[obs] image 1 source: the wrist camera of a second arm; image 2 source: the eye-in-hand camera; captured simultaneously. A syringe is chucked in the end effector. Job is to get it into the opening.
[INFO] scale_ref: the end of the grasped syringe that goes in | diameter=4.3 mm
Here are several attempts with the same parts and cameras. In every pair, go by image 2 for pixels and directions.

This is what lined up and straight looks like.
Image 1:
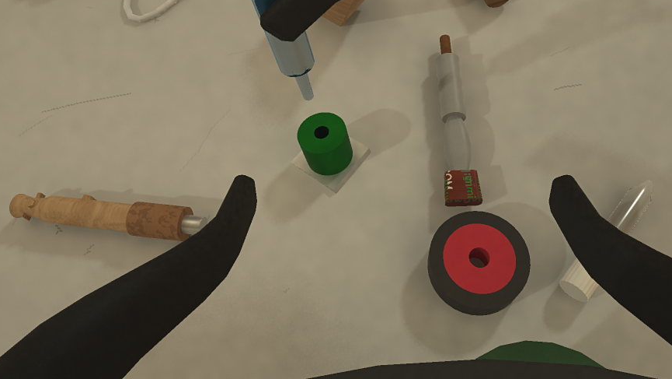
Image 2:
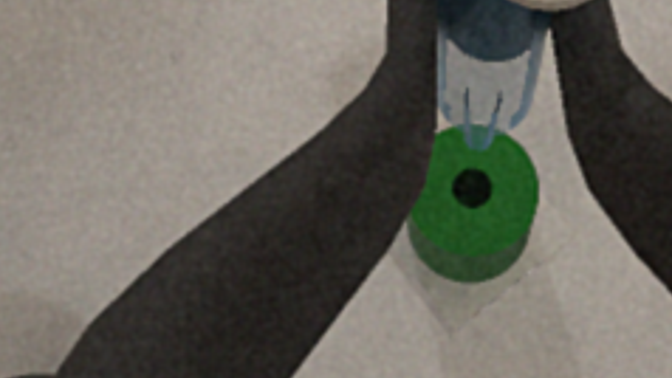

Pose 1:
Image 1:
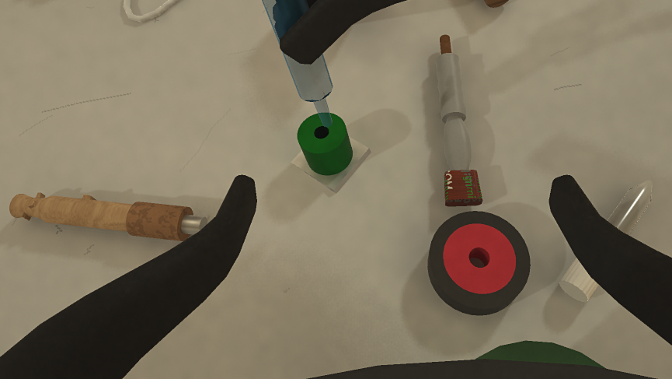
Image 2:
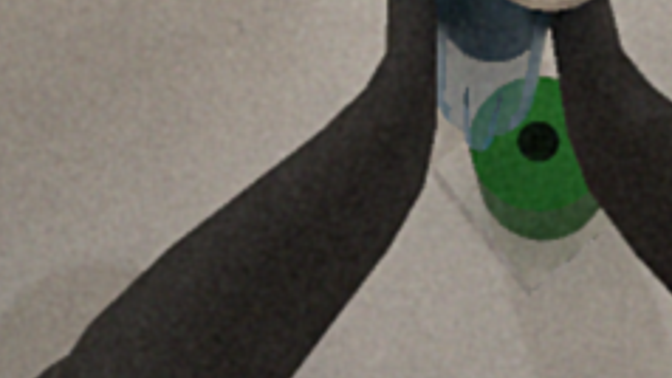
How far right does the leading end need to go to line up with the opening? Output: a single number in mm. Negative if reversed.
7.4
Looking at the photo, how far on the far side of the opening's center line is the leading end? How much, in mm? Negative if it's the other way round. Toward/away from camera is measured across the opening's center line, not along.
-2.4
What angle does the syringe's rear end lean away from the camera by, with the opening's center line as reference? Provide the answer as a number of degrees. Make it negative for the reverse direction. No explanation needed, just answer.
0
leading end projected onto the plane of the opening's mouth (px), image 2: (486, 168)
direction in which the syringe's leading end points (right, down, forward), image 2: [0.00, 0.50, 0.86]
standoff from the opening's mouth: 13.3 mm

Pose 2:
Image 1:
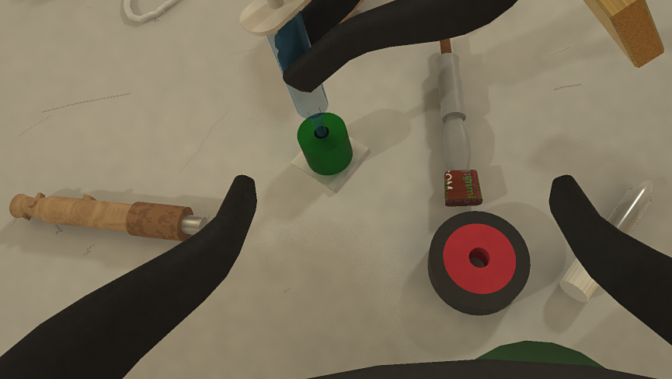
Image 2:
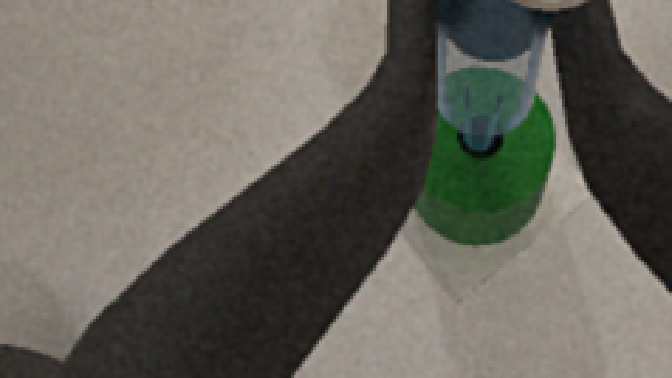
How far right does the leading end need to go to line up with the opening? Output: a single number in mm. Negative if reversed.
0.3
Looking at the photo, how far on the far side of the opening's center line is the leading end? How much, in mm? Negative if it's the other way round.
-0.1
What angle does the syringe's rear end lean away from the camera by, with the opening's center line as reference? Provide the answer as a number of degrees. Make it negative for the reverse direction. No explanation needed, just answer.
0
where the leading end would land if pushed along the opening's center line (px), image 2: (478, 137)
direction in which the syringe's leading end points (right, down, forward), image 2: [0.00, 0.50, 0.86]
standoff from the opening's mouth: 0.2 mm
